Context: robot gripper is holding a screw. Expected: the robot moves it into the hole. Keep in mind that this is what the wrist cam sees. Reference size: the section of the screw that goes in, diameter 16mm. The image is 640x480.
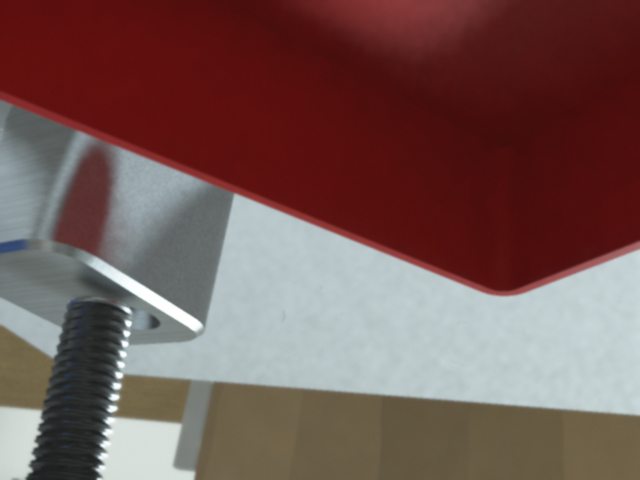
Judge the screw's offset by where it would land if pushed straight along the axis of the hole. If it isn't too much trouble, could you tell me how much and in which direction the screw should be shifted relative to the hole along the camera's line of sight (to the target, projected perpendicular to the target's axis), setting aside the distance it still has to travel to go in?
10.0 mm away from the camera
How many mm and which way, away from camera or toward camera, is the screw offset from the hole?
10.0 mm toward the camera.
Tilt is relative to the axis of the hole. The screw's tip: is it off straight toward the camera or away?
Away, by 3°.
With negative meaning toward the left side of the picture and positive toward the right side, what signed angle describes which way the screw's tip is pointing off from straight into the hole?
-4°
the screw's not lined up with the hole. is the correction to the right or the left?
to the right
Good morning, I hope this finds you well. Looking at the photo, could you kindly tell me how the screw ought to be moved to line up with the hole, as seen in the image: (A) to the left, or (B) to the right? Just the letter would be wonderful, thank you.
B
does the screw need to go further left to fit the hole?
no
